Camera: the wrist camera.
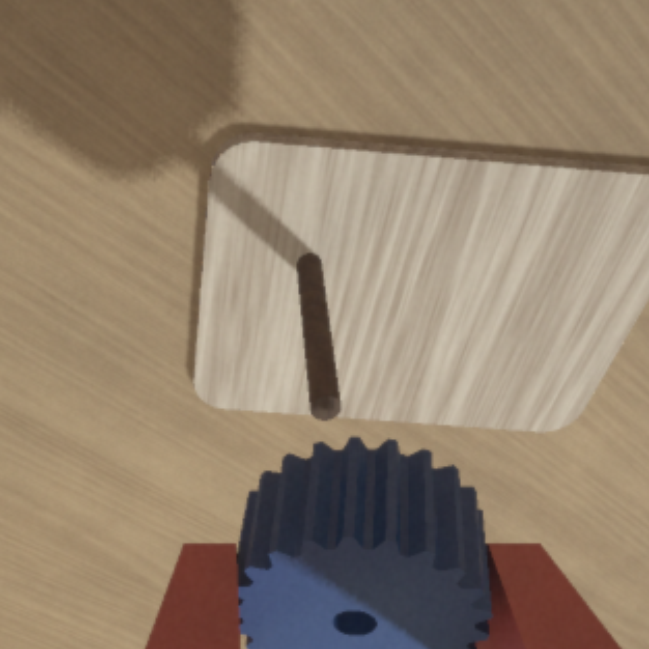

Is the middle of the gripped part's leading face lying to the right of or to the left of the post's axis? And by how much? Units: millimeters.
right, 3 mm
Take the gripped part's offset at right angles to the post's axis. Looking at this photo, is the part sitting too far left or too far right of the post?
It's sitting too far right.
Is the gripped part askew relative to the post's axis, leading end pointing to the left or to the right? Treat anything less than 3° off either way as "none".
right
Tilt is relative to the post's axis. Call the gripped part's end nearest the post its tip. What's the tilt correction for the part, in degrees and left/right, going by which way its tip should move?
8° left
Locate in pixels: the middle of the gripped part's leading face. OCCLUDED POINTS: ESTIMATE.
(359,525)
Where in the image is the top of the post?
(325,408)
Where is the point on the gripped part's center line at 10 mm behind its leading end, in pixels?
(356,575)
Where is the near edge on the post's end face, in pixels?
(324,396)
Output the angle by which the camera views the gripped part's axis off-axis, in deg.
47°
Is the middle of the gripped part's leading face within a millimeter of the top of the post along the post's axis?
no
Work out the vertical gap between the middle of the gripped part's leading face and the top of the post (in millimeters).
29 mm
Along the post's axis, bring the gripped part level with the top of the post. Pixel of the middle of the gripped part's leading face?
(343,407)
